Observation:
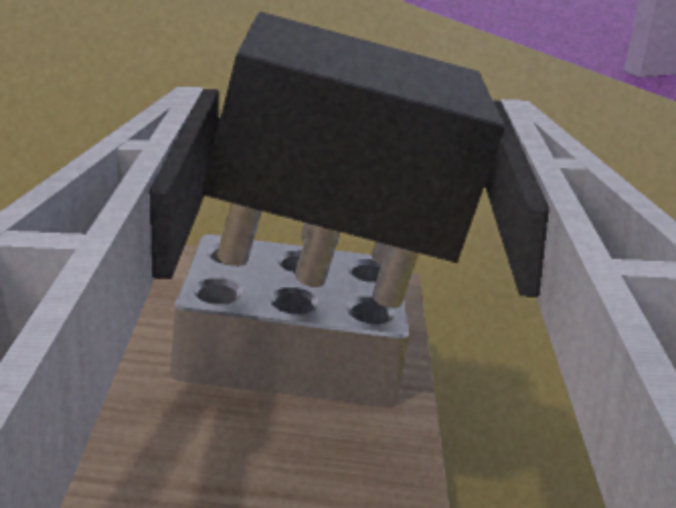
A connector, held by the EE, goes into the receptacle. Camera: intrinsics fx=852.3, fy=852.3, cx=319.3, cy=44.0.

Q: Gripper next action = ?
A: Tilt the connector's top 9° to the left, pivoting on its lower end. Move the connector 2.0 mm to the left and 3.9 mm further from the camera. Then slide it straight in.

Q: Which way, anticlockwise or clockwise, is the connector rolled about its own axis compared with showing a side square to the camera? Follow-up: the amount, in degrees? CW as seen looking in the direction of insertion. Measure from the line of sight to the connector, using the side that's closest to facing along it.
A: anticlockwise, 5°
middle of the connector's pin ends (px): [312, 258]
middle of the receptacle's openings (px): [296, 280]
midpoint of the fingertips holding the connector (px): [350, 129]
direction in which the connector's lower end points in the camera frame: [-0.26, 0.93, 0.26]
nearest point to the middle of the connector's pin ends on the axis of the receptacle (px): [301, 244]
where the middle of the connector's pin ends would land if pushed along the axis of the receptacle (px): [307, 294]
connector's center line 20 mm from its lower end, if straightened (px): [326, 139]
